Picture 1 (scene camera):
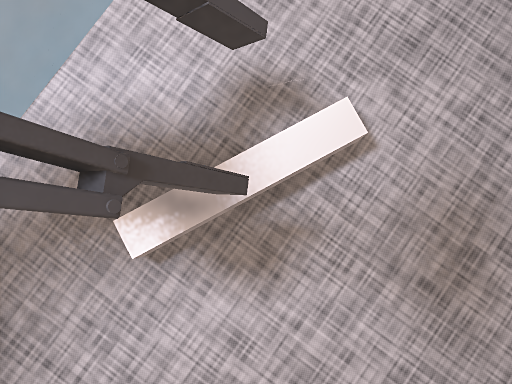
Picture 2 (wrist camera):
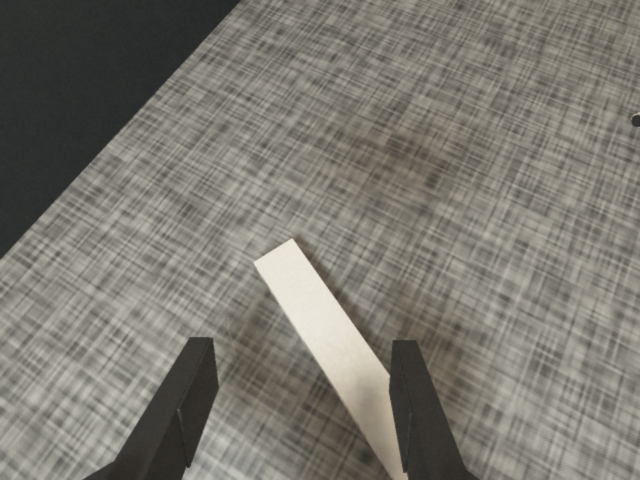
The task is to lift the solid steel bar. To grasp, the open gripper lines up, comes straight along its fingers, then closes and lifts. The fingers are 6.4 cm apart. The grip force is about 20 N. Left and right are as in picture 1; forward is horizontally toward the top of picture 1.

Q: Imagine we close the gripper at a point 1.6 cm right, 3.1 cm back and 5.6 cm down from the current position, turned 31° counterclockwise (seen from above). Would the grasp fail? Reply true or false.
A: false
